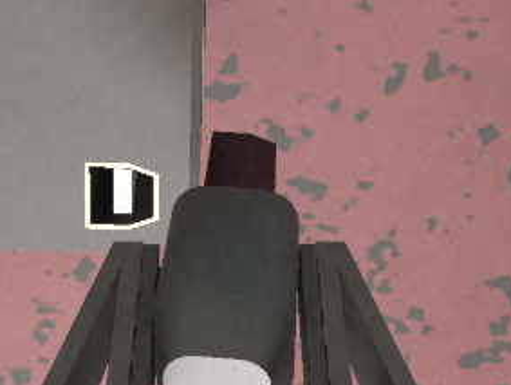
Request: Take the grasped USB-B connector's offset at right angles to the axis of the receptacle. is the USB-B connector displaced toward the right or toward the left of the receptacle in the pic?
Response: toward the right
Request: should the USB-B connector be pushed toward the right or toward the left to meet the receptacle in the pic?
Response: toward the left
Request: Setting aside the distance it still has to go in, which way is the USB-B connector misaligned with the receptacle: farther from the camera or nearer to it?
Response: Nearer
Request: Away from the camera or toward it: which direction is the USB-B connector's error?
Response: Toward the camera.
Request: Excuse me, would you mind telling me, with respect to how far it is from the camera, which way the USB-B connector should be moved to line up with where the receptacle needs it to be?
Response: Farther from the camera
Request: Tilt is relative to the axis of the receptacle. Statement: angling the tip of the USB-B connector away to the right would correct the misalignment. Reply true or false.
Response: false
